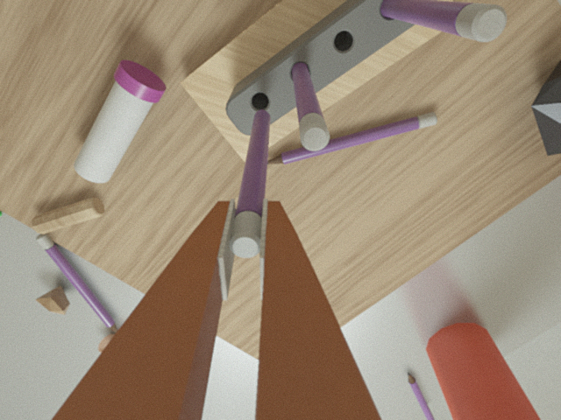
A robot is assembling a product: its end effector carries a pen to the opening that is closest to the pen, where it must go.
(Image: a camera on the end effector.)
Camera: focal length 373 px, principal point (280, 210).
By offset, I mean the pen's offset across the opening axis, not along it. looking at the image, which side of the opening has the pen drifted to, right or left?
right

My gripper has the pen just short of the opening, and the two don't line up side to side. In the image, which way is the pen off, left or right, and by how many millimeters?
Right, 2 mm

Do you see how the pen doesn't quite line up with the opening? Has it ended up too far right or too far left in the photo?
It's ended up too far right.

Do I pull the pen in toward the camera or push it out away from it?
Pull it in toward the camera, 3 mm.

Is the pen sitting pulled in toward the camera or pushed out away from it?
Pushed out away from the camera, 3 mm.

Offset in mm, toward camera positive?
-3 mm
